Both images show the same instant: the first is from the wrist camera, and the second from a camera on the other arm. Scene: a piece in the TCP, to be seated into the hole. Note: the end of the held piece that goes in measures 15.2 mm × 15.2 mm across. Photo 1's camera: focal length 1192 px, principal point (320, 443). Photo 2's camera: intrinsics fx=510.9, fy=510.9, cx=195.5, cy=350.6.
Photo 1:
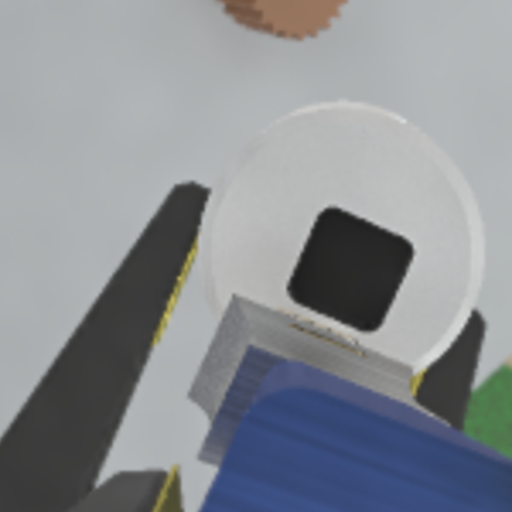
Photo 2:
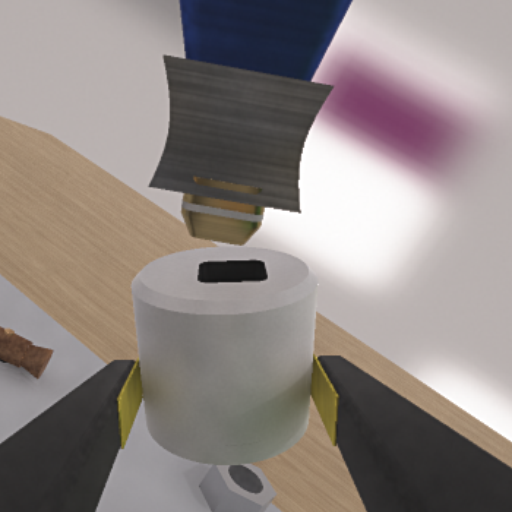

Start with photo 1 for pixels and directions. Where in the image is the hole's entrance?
(350, 270)
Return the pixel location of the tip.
(293, 361)
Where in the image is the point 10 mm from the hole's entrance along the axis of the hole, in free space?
(350, 282)
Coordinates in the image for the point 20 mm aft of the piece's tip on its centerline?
(314, 414)
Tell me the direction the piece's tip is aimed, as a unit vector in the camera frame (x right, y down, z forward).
[-0.15, -0.40, 0.90]
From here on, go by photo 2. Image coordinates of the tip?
(217, 233)
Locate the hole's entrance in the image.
(232, 270)
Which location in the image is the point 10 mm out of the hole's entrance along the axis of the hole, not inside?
(231, 227)
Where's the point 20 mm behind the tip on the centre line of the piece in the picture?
(237, 125)
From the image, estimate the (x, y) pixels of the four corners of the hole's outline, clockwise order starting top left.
(199, 261), (263, 259), (269, 281), (196, 283)
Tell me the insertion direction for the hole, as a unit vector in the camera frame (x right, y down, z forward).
[0.05, 0.89, 0.46]
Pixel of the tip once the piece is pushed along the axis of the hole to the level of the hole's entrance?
(219, 291)
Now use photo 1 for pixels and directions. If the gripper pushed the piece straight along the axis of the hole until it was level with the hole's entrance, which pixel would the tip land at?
(296, 342)
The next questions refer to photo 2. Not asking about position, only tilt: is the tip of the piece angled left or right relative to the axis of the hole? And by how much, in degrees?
12° left
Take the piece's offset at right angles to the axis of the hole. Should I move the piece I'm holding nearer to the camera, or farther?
I should move it farther.
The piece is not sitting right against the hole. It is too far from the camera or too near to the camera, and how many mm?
Too near to the camera, by 13.4 mm.
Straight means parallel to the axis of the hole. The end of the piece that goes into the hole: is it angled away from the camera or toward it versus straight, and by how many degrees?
Away from the camera, 2°
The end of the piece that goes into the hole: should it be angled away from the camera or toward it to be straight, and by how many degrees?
Toward the camera, 2°
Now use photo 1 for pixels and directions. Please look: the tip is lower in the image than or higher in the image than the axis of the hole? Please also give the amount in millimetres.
11.1 mm lower
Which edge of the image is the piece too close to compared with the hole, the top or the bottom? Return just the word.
bottom
